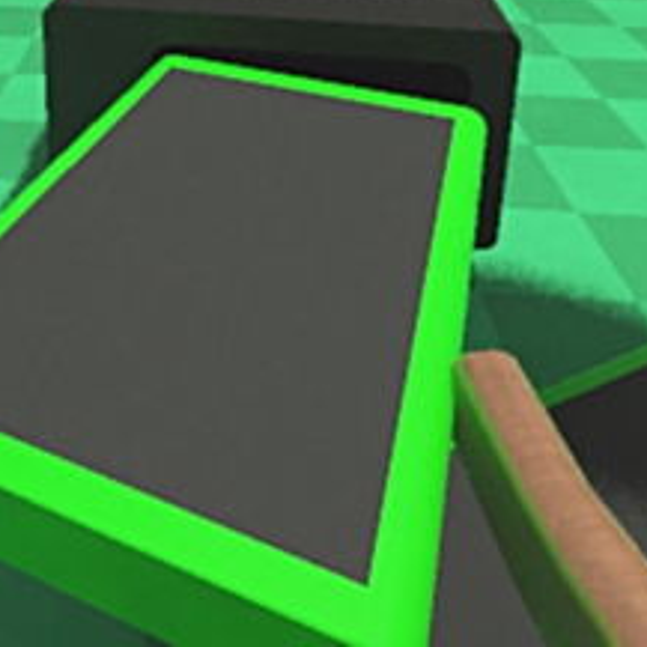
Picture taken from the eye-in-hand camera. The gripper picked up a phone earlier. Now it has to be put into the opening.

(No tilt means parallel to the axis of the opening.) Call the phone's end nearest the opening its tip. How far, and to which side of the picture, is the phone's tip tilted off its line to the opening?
14° to the right
